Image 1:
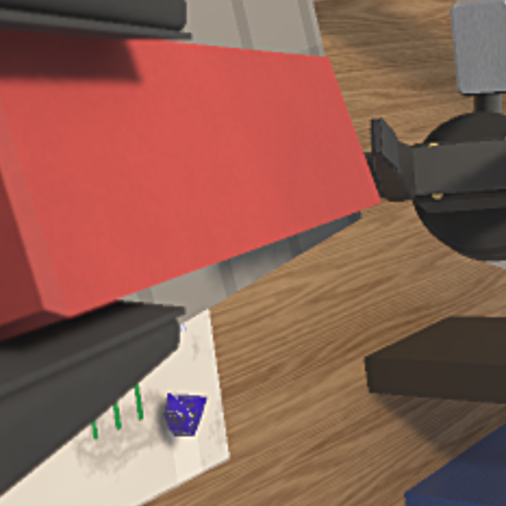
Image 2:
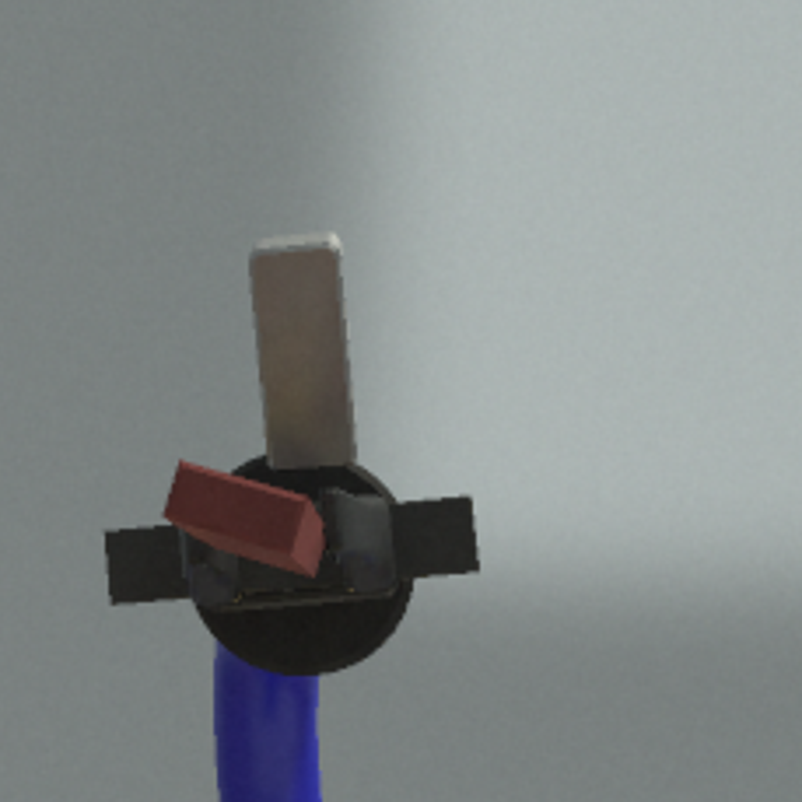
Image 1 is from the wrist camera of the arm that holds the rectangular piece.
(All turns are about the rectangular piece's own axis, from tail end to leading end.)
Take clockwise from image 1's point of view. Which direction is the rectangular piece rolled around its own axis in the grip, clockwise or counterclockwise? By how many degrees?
22 degrees counterclockwise
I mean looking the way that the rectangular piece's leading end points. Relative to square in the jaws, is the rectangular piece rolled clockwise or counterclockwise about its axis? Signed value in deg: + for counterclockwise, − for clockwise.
22
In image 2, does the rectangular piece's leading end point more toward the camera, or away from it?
toward
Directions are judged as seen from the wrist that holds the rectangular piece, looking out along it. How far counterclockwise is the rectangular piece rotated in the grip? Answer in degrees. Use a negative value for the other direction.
22
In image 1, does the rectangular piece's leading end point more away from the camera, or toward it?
away
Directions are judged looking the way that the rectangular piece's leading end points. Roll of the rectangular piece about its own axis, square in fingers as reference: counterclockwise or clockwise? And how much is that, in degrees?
22 degrees counterclockwise
